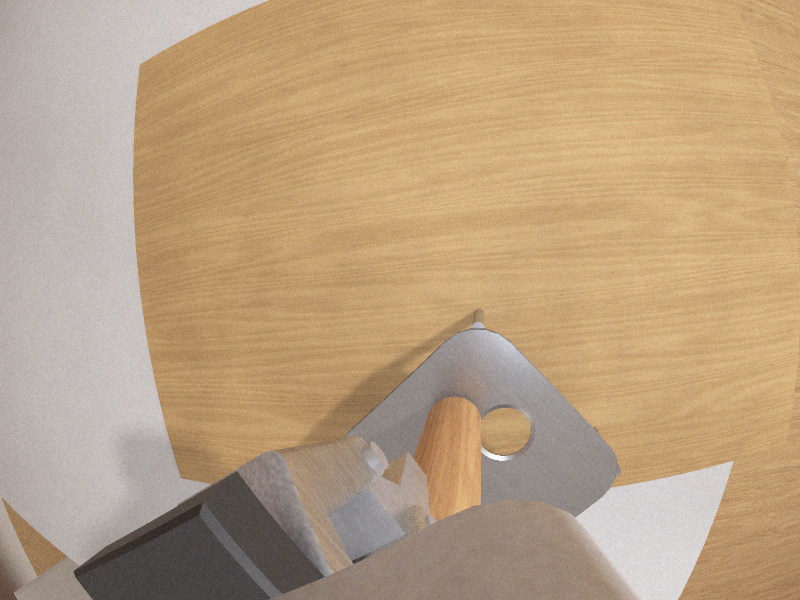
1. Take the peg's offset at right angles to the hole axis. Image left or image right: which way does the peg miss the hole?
Image left
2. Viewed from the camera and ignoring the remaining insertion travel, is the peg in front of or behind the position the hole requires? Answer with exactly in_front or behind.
in_front
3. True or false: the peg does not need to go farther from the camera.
False
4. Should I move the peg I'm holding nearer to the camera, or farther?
I should move it farther.
